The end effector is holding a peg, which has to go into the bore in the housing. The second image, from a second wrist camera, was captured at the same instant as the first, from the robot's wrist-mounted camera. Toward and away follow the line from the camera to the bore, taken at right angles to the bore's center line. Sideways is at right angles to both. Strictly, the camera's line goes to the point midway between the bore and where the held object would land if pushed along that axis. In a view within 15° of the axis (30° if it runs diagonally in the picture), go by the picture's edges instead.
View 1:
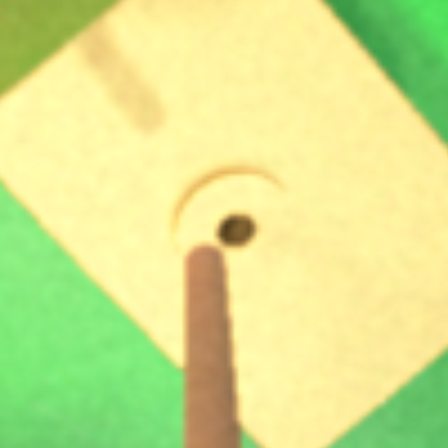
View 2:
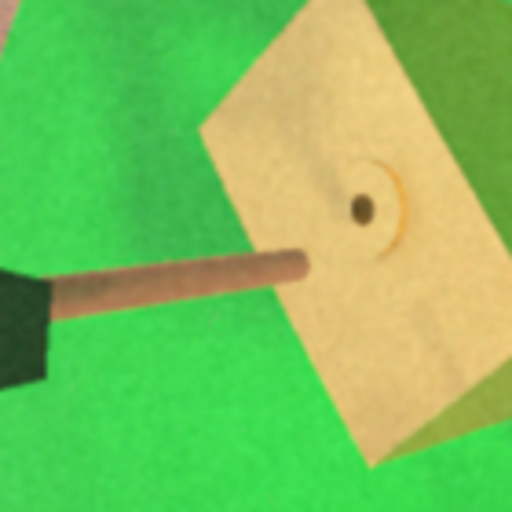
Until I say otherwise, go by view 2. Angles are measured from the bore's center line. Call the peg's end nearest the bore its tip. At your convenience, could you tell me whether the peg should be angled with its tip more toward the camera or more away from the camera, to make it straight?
Toward

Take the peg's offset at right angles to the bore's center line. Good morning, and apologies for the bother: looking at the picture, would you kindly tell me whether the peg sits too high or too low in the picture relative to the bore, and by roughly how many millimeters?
Too low, by 6.5 mm

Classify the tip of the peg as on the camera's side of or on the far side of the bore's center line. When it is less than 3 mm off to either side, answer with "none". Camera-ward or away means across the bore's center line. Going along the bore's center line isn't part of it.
camera's side

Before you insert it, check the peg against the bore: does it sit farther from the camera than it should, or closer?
Closer
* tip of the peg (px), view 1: [204, 261]
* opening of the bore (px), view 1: [236, 230]
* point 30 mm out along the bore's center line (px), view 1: [307, 340]
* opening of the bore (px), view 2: [362, 209]
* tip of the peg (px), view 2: [297, 264]
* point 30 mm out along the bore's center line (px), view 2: [201, 217]
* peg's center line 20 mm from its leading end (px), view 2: [193, 278]
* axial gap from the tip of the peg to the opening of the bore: 21.0 mm
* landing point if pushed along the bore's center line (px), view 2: [404, 253]
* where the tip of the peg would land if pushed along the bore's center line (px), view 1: [167, 192]
